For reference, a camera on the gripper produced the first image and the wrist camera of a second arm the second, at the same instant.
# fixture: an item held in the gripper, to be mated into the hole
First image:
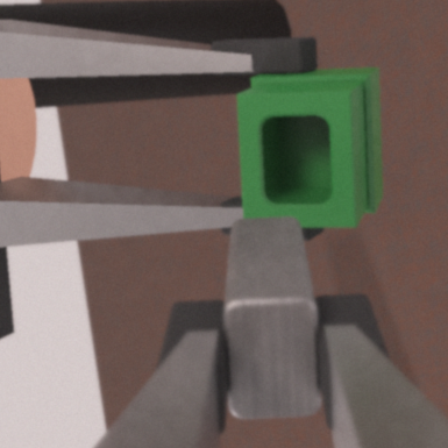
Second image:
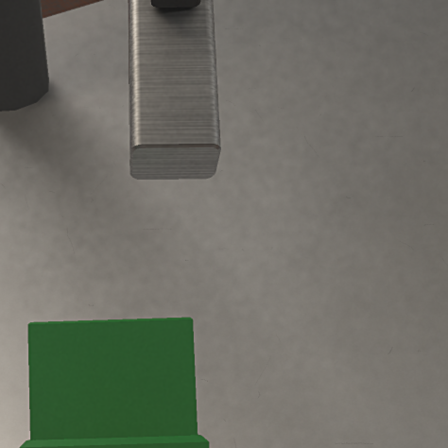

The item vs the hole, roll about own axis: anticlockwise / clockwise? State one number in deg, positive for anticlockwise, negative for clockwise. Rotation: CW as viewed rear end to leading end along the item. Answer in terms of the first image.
0
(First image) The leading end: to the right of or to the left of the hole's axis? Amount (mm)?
Right, 0.5 mm
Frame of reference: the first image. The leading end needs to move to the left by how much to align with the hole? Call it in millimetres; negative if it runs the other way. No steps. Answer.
0.5
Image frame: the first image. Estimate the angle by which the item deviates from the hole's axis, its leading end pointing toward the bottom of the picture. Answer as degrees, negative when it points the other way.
-1
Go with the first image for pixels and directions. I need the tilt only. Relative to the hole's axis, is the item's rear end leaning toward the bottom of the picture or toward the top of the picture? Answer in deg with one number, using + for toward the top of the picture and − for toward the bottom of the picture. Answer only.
-1
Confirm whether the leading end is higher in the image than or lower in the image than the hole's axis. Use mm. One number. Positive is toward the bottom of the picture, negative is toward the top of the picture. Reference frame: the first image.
11.7
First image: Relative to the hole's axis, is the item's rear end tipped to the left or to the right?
Right
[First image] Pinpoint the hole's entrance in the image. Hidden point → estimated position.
[296, 160]
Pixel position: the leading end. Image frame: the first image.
[267, 262]
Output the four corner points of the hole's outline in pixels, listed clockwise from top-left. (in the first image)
[260, 116], [328, 115], [332, 205], [264, 205]
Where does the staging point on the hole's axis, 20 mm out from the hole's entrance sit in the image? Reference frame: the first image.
[274, 181]
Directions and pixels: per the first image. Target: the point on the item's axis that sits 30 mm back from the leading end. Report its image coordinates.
[271, 330]
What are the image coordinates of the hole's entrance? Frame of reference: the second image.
[110, 327]
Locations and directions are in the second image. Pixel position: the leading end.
[174, 164]
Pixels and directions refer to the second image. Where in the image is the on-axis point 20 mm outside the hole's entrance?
[106, 210]
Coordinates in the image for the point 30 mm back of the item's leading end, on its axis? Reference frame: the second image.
[169, 19]
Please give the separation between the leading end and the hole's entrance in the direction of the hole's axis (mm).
27.5 mm
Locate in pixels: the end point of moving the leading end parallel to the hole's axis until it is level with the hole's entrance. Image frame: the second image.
[180, 324]
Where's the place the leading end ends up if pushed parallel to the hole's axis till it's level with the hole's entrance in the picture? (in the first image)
[298, 222]
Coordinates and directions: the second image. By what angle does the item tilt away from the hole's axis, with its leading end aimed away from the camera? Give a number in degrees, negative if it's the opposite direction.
-13
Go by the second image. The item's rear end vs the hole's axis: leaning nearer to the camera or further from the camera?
Further
